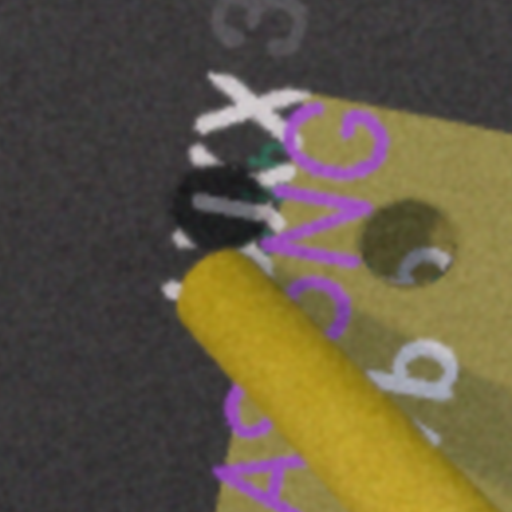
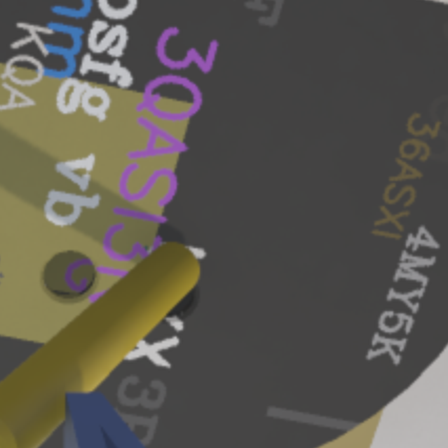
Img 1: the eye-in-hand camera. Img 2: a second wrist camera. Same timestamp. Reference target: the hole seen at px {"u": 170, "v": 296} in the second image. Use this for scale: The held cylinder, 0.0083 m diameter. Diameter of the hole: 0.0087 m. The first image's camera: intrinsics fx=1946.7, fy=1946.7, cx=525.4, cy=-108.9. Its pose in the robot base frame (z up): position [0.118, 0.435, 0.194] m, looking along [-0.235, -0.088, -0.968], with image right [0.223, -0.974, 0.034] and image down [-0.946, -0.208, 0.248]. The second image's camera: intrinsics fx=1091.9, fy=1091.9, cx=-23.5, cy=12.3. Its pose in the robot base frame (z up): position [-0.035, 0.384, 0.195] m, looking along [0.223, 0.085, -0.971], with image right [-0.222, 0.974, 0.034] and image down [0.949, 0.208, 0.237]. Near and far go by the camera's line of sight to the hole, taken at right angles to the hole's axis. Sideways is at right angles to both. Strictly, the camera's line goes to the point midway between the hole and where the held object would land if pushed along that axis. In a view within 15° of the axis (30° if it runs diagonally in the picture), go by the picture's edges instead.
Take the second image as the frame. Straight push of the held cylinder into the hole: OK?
No. Swing the held cylinder's tail end 26° right and 19° away from the camera, pivoting on its tip. Shift the held cylinder 3.0 mm left and 5.8 mm away from the camera. Then guide it straight in.
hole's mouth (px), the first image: [220, 211]
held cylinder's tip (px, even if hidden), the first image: [216, 288]
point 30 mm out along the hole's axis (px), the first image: [173, 375]
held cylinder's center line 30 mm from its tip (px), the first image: [379, 465]
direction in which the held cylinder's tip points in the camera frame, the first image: [-0.55, -0.30, 0.78]
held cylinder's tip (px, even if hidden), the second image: [176, 265]
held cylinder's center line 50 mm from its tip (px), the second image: [42, 391]
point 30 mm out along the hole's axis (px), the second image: [214, 401]
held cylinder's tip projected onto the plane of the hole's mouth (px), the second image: [174, 259]
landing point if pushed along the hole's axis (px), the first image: [218, 278]
